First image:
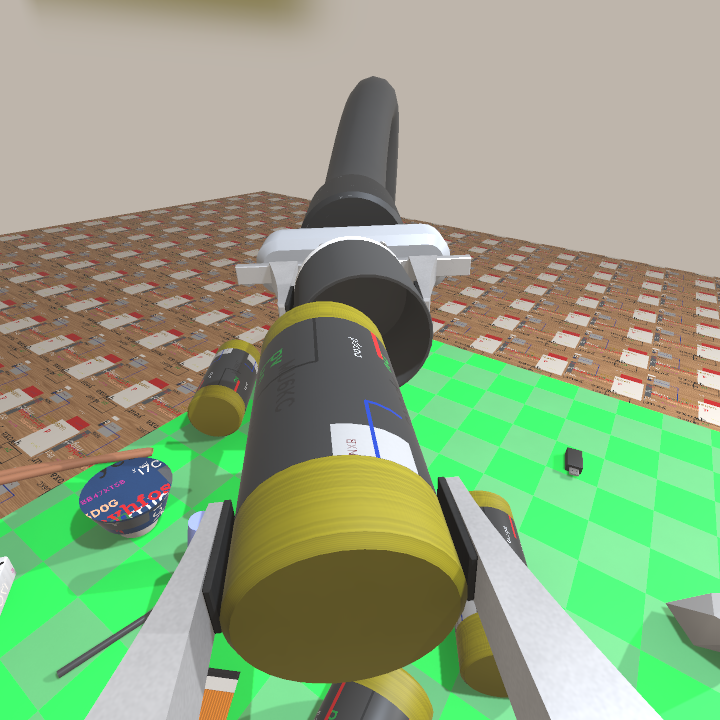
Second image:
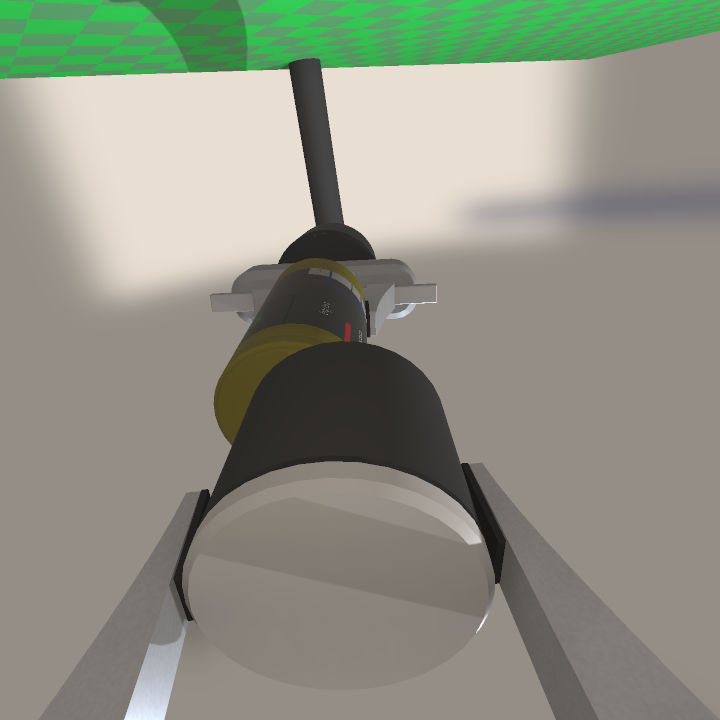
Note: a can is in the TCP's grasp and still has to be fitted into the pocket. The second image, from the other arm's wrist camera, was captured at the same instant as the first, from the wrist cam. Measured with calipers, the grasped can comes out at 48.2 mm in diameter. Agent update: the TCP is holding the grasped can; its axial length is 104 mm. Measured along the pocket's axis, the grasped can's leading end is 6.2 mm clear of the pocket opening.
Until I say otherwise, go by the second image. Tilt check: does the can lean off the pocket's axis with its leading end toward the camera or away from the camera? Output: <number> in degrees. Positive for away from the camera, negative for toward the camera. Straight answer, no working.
0
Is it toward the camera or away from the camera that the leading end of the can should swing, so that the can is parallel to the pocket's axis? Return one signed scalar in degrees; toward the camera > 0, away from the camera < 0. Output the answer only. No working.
0
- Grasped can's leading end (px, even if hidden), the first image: (323, 356)
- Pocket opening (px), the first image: (364, 341)
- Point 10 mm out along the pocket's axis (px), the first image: (367, 353)
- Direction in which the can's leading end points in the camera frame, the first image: [-0.12, -0.50, 0.86]
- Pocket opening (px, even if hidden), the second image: (346, 430)
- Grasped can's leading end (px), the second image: (291, 415)
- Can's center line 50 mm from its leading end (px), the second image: (308, 347)
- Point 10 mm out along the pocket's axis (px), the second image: (347, 411)
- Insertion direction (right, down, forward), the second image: [0.00, 0.44, -0.90]
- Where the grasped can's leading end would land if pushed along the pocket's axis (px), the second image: (288, 427)
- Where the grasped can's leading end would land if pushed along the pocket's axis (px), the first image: (322, 348)
